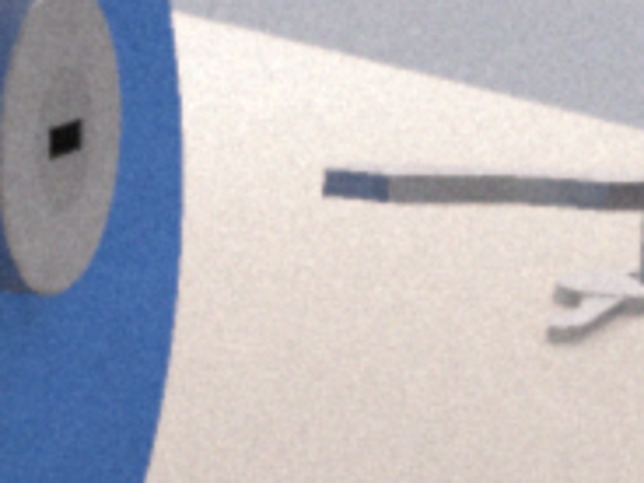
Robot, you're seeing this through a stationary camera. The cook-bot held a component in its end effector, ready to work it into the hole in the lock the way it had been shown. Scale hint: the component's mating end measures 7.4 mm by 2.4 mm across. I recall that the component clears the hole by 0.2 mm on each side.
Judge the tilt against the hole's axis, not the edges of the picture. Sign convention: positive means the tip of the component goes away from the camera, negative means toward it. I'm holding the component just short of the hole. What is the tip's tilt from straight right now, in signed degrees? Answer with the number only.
-6
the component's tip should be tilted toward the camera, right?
no
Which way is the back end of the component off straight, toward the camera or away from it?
Away from the camera, by 6°.
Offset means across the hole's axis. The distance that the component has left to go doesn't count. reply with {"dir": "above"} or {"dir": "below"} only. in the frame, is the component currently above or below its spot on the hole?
{"dir": "below"}
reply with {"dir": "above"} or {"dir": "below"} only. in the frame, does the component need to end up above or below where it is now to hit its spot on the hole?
{"dir": "above"}
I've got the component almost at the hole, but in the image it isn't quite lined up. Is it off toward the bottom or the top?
bottom
